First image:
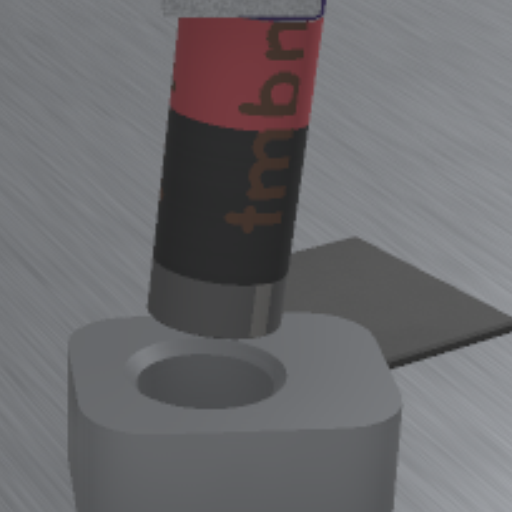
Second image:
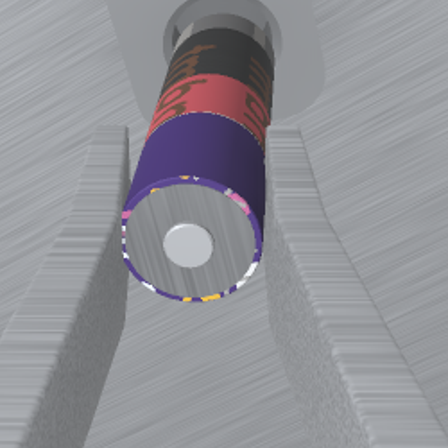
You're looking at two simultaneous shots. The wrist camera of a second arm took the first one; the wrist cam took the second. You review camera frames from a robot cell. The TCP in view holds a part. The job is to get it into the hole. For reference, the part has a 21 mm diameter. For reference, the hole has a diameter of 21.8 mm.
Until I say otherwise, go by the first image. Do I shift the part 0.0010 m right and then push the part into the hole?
Not yet. That move goes the wrong way. Tilt the part's rear end 4.9 degrees left and 5.1 degrees toward the camera, pivoting on its tip. Move the part 0.0010 m left. Then slide it straight in.
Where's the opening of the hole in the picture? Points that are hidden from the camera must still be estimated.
(205,372)
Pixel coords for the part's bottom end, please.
(214,316)
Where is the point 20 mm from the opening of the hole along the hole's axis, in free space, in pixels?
(209,254)
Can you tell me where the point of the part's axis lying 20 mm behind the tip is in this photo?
(229,191)
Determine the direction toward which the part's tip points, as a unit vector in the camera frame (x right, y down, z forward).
[-0.13, 0.88, 0.45]
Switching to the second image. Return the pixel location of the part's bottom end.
(224,60)
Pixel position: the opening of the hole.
(222,45)
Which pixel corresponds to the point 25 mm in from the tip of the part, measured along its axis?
(214,111)
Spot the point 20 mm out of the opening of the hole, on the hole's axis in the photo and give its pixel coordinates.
(224,88)
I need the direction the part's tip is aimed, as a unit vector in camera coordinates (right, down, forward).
[0.10, -0.38, 0.92]
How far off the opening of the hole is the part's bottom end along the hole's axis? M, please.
0.0097 m
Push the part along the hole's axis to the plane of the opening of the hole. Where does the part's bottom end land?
(223,40)
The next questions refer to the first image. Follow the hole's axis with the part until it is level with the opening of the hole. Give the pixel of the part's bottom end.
(212,373)
